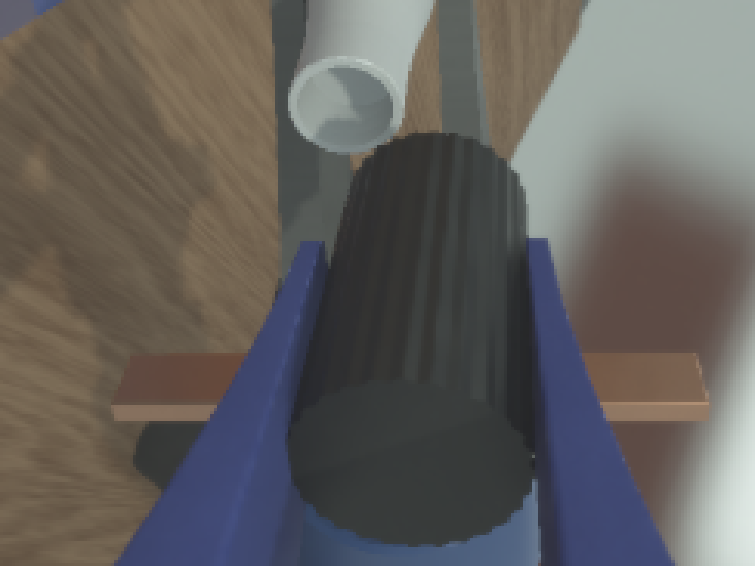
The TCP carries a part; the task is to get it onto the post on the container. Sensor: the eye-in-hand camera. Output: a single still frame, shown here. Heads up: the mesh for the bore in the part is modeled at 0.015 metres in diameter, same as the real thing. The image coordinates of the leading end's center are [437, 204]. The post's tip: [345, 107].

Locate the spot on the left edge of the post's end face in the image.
[286, 100]
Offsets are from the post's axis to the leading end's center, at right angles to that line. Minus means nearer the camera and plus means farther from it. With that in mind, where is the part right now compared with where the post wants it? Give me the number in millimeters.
+3 mm
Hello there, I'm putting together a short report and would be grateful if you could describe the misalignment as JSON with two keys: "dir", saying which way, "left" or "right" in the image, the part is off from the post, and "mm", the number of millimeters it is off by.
{"dir": "right", "mm": 12}
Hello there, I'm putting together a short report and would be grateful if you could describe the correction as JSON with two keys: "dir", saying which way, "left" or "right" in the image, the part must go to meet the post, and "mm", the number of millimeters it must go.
{"dir": "left", "mm": 12}
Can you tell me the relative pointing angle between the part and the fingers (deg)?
2.6 deg
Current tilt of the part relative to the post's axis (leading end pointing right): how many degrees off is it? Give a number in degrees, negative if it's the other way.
2.4
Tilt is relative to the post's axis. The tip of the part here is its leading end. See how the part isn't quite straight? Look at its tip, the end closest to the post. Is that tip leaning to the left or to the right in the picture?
Right
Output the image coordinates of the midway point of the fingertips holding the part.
[426, 270]
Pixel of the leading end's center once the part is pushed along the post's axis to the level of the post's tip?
[440, 140]
